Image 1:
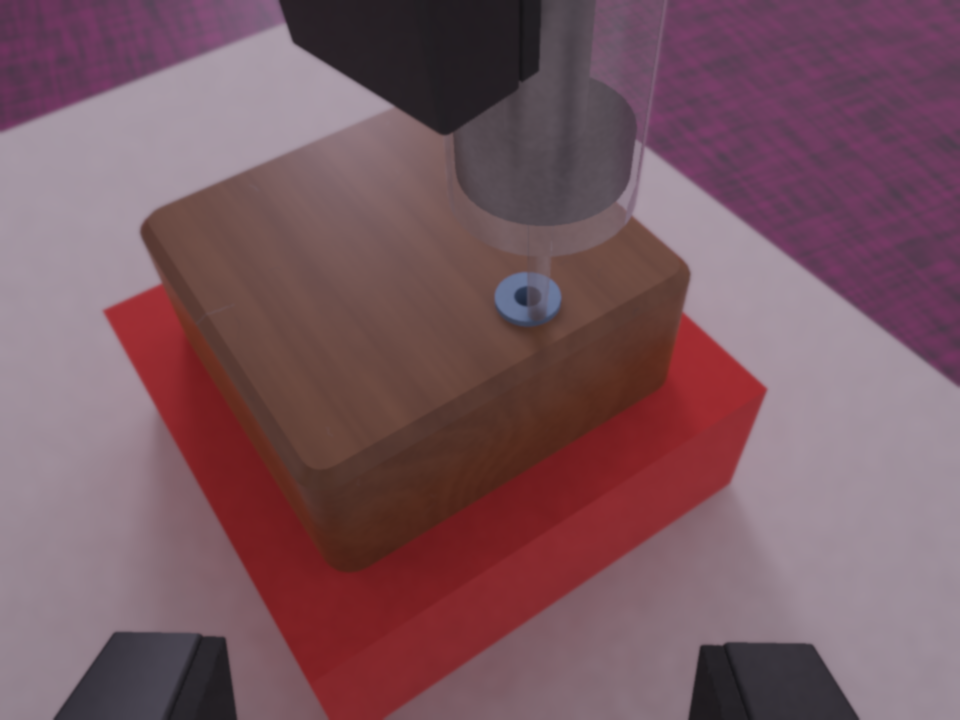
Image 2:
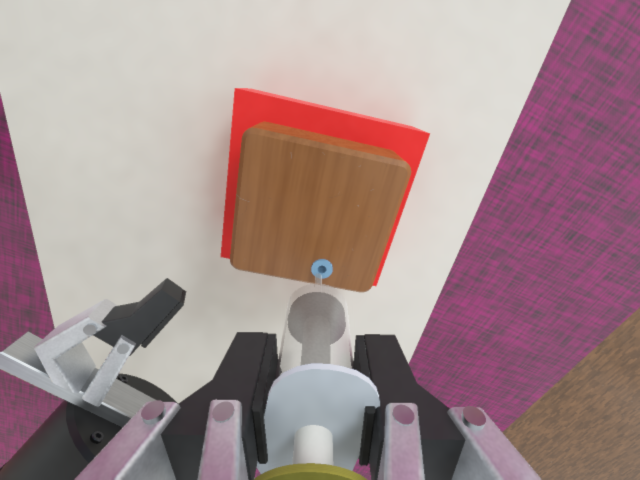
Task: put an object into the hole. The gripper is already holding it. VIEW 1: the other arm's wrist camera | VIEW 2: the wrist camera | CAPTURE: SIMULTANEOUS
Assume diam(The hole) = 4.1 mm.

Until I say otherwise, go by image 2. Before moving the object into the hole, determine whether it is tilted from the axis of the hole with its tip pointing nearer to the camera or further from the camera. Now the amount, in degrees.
0 degrees
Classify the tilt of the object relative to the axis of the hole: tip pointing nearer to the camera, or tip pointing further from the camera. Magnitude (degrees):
0 degrees
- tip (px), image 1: [537, 313]
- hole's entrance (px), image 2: [321, 269]
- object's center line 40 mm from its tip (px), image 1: [546, 75]
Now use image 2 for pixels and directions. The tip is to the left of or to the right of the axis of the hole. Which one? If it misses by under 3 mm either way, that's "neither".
neither
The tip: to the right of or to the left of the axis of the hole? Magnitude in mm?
left, 1.7 mm
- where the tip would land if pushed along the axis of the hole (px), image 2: [318, 275]
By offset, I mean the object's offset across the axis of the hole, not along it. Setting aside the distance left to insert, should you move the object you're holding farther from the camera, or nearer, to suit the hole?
Nearer
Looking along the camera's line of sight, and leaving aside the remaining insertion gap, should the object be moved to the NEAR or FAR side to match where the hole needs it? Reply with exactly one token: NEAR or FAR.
NEAR
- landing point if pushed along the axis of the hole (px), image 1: [536, 314]
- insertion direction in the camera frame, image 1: [0.03, 0.60, 0.80]
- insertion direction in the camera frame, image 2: [0.01, -0.44, 0.90]
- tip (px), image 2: [318, 275]
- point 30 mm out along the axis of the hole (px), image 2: [321, 311]
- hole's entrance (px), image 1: [527, 296]
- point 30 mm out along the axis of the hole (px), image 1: [532, 130]
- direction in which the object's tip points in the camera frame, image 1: [0.03, 0.60, 0.80]
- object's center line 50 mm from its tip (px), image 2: [315, 361]
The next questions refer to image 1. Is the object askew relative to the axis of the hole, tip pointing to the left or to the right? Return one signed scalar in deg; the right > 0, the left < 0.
0
